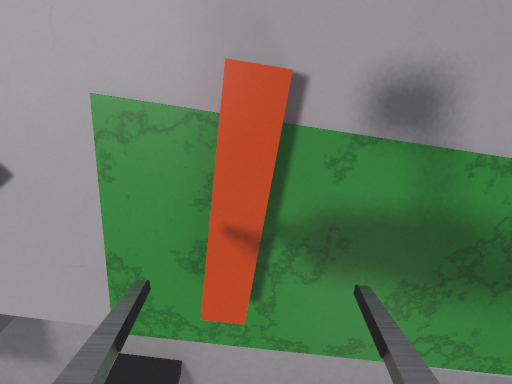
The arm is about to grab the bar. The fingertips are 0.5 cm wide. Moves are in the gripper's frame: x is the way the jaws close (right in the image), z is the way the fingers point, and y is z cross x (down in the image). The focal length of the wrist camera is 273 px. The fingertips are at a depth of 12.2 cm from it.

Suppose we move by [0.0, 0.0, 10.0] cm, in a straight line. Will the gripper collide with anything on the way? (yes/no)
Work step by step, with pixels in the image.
Path of the gripper's tip: [252, 286] to [254, 193]
Height above the table: 9.4 cm to -0.6 cm
After 9.5 cm, a finger hits the table at [315, 200].
Answer: yes
